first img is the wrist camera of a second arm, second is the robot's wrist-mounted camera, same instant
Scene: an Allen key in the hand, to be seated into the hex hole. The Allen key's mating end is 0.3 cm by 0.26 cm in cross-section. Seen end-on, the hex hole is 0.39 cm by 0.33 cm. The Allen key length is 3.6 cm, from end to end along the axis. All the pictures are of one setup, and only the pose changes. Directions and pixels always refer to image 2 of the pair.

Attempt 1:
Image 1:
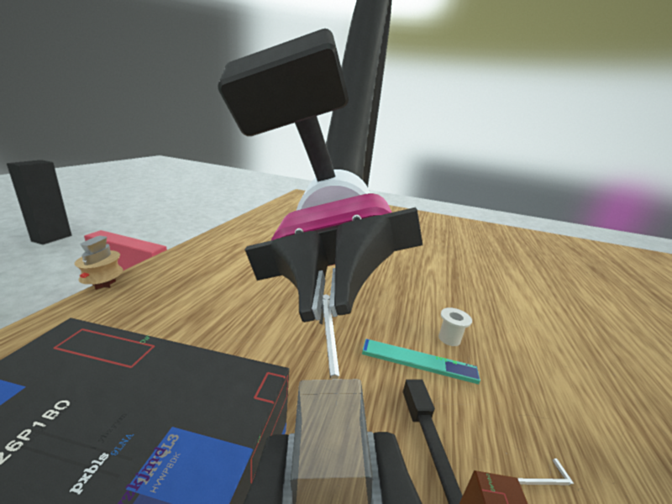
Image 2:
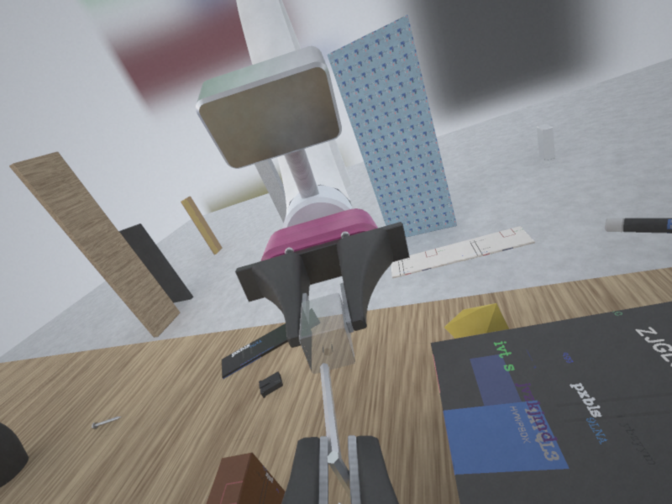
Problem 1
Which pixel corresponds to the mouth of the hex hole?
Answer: (327, 351)
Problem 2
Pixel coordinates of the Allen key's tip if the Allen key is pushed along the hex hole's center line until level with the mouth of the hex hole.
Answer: (323, 351)

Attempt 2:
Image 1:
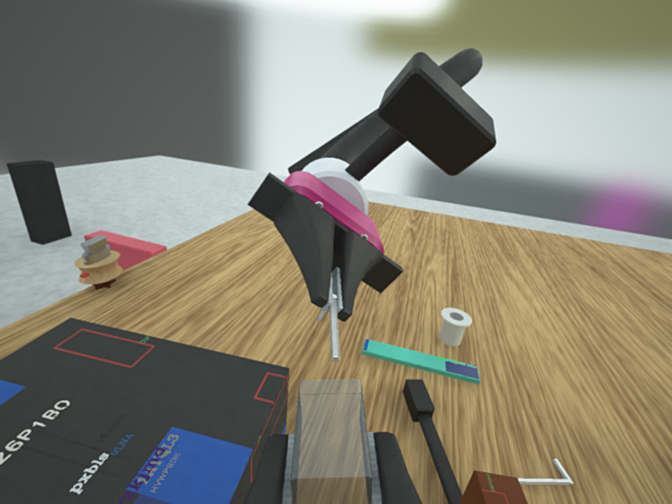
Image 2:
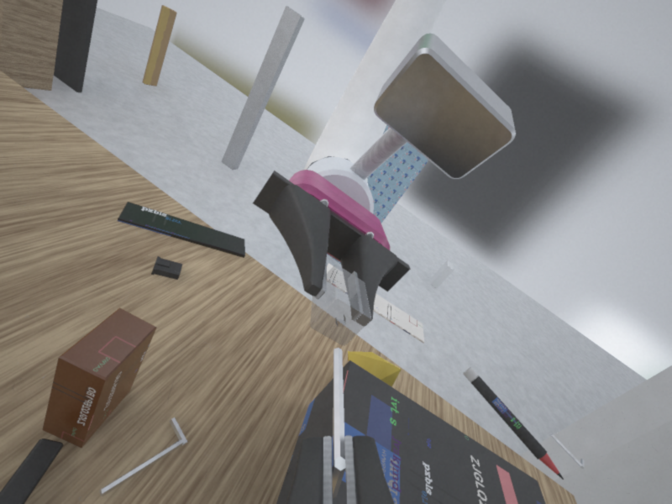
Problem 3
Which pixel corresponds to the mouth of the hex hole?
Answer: (340, 323)
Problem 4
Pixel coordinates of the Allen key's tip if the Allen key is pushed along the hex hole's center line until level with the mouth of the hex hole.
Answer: (336, 321)

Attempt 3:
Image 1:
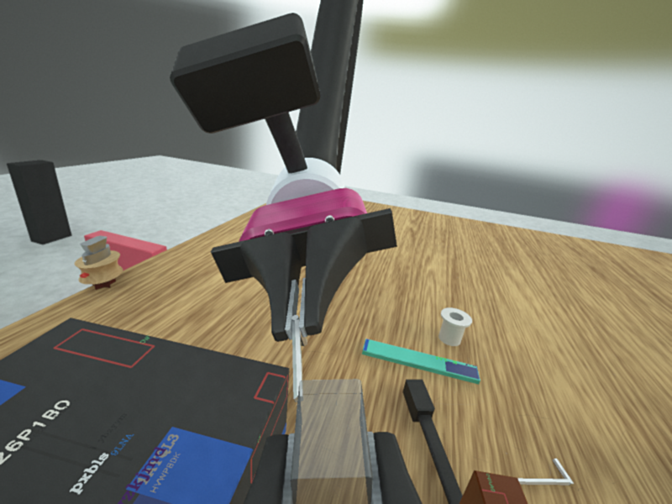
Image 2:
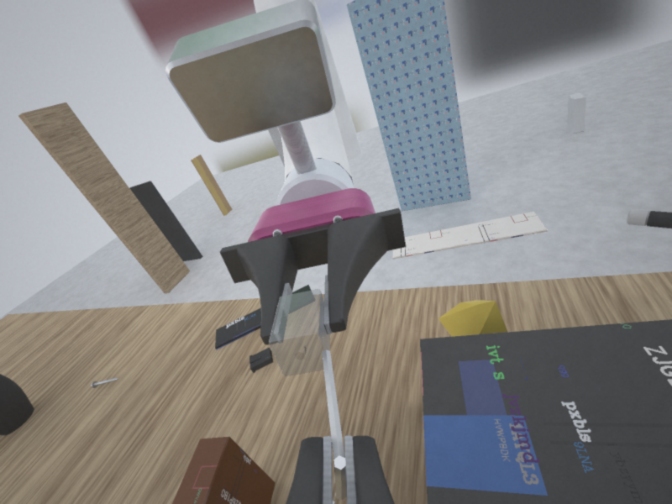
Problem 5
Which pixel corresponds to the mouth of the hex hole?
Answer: (299, 356)
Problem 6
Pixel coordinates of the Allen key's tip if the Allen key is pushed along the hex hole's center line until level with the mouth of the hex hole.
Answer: (326, 351)
